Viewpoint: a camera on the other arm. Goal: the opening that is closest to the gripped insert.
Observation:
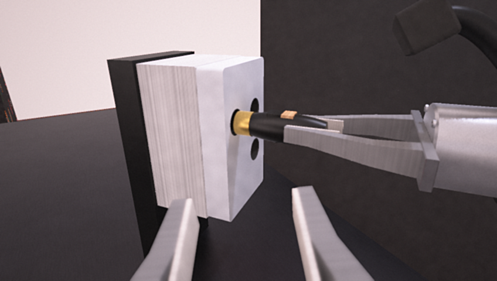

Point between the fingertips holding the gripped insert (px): [290, 127]
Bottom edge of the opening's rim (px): [234, 134]
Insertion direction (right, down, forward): [-0.92, -0.13, 0.37]
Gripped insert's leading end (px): [238, 122]
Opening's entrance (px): [236, 122]
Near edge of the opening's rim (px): [230, 121]
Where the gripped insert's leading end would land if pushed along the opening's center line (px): [236, 122]
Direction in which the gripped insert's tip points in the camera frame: [-0.92, -0.13, 0.37]
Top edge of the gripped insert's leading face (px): [239, 111]
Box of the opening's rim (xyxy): [230, 110, 241, 134]
